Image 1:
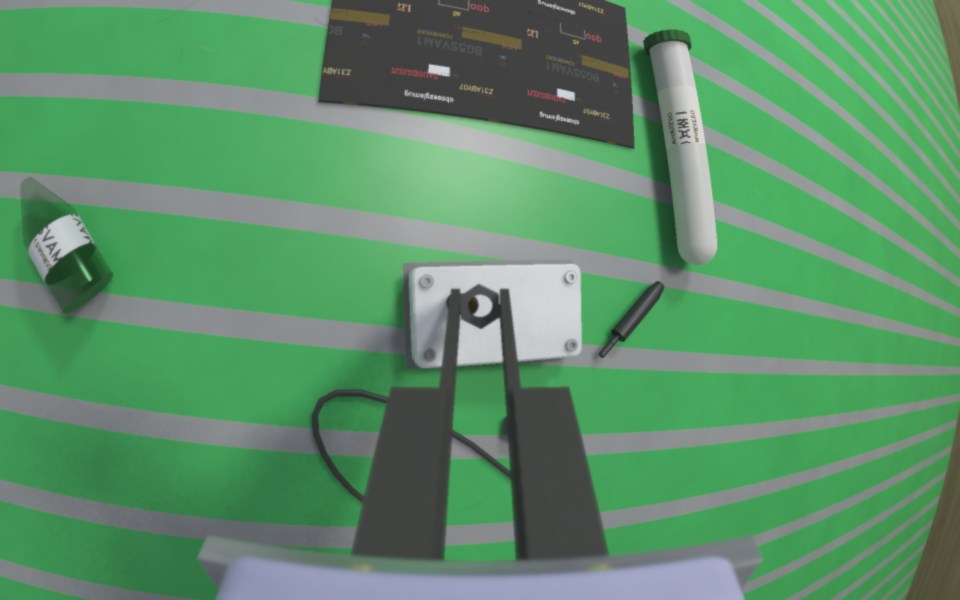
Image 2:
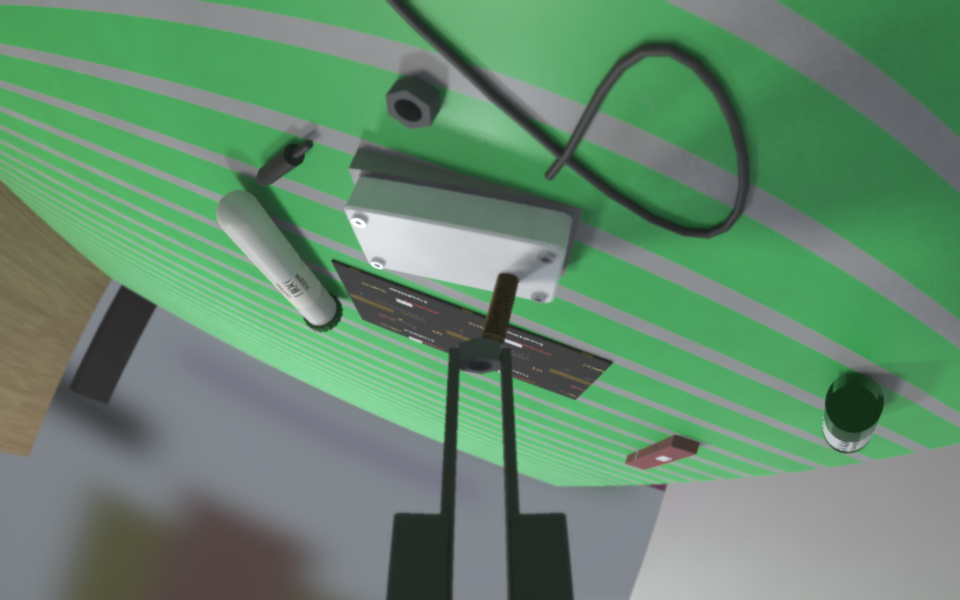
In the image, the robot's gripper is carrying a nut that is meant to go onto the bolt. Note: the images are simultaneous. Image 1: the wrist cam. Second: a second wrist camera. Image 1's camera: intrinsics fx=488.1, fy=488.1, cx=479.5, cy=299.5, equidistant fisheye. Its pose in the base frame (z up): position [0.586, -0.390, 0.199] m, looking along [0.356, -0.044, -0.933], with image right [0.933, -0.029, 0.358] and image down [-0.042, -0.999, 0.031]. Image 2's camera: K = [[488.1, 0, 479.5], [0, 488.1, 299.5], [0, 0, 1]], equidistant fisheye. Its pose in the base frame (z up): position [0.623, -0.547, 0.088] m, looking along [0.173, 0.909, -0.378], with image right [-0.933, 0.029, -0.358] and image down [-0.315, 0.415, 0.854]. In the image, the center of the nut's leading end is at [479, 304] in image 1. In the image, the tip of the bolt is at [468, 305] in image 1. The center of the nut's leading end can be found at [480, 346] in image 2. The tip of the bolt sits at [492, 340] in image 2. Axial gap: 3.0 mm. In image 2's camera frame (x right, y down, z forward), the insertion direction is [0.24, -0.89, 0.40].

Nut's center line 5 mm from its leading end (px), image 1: [479, 306]
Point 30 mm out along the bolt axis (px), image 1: [491, 310]
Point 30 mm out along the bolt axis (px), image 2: [469, 430]
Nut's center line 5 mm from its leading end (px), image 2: [480, 360]
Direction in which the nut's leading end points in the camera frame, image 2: [0.00, -0.87, 0.49]
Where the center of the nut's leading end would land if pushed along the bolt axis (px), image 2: [482, 337]
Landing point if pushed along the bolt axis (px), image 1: [477, 304]

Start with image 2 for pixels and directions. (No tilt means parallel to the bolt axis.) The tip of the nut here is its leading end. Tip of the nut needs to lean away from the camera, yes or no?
No

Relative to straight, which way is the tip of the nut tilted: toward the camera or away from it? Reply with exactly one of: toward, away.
away

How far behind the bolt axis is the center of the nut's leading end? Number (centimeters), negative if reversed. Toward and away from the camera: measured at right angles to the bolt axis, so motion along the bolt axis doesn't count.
0.0

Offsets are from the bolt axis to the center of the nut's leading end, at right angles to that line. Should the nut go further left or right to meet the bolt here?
right

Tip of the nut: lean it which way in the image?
Right

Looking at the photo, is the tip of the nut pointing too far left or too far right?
It's pointing too far left.

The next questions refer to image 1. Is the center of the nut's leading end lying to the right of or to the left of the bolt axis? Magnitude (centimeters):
0.3 cm right
